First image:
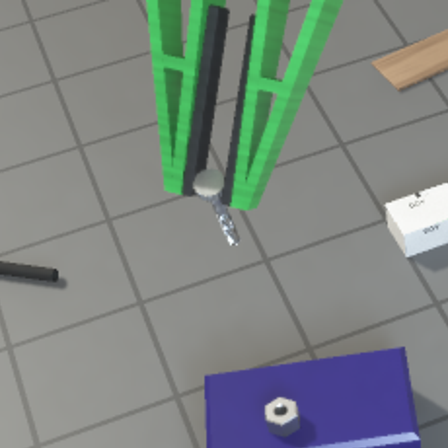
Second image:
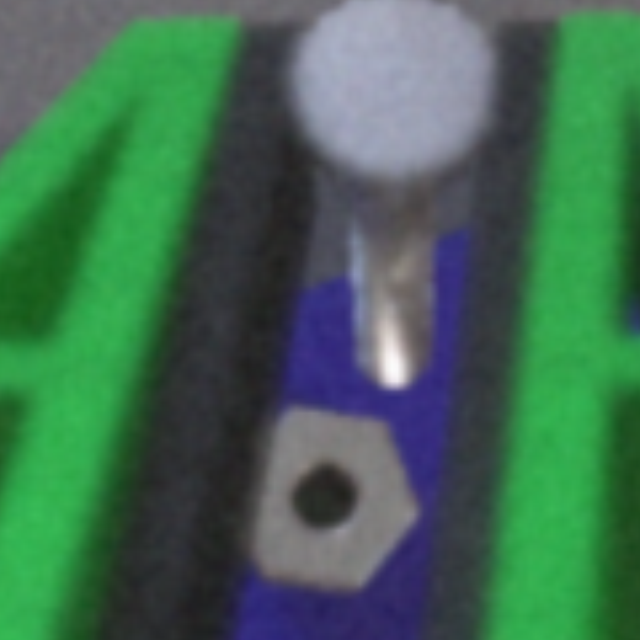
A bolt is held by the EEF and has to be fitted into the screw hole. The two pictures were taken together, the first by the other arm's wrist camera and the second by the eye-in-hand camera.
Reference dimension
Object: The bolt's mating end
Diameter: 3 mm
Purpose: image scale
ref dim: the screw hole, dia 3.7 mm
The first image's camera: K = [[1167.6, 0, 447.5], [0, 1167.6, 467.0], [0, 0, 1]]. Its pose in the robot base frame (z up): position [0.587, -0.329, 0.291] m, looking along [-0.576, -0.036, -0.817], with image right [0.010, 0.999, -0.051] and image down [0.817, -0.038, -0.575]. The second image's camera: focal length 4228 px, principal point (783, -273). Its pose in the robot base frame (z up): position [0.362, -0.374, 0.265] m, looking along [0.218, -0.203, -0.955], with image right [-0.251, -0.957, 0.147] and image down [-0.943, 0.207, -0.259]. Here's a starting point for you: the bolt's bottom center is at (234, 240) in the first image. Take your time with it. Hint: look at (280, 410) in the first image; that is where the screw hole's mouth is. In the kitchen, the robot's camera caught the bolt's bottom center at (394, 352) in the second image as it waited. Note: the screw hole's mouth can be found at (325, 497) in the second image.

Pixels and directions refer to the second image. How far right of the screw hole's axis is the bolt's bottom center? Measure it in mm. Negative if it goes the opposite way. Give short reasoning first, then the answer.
Bottom at (394, 352), screw hole at (325, 497)
Gap along the axis ≈ 66.7 mm
Pushed straight in, it lands at (323, 495)
Its miss has a component of 2.1 px left
Scale that way ≈ 18.21 px/mm
Offset = 2.1 / 18.21 = 0.1 mm
Final answer: -0.1

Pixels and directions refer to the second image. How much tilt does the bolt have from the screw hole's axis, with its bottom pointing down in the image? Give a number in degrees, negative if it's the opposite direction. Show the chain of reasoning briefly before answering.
Bottom at (394, 352)
20 mm back along its center line: (394, 142)
If it were straight, that would be at (426, 285)
The difference has a component of 146.2 px up in the image
At about 27.77 px/mm, that's 146.2 / 27.77 = 5.3 mm
Its top leans asin(5.3 / 20) = 15° that way, so its bottom points down in the image
Final answer: 15

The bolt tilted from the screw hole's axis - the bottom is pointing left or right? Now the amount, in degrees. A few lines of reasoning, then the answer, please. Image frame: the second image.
Bottom at (394, 352)
20 mm back along its center line: (394, 142)
If it were straight, that would be at (426, 285)
The difference has a component of 34.7 px left
At about 27.96 px/mm, that's 34.7 / 27.96 = 1.2 mm
Its top leans asin(1.2 / 20) = 3° that way, so its bottom points right
Final answer: right, 3°

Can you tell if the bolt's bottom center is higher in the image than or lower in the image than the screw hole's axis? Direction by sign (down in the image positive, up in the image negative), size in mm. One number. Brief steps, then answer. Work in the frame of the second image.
Bottom at (394, 352), screw hole at (325, 497)
Gap along the axis ≈ 66.7 mm
Pushed straight in, it lands at (323, 495)
Its miss has a component of 1.9 px up in the image
Scale that way ≈ 18.36 px/mm
Offset = 1.9 / 18.36 = 0.1 mm
Final answer: -0.1
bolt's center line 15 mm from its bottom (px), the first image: (219, 206)
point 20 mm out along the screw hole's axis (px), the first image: (268, 365)
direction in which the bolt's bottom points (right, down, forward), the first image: [0.05, 0.33, 0.94]
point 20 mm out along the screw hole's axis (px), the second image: (342, 463)
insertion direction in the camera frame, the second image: [-0.15, 0.26, 0.95]
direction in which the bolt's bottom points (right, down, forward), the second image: [-0.08, 0.51, 0.86]
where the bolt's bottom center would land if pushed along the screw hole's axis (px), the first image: (280, 410)

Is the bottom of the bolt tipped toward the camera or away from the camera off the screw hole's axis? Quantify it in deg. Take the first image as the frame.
away, 15°

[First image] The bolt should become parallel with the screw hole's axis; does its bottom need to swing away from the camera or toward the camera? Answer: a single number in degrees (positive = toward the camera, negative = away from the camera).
15

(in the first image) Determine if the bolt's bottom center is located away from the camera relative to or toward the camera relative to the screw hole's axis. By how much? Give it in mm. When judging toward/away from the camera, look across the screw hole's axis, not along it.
toward, 0.1 mm

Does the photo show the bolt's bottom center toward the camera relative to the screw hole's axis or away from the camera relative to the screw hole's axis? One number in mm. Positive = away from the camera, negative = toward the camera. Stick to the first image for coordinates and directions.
-0.1
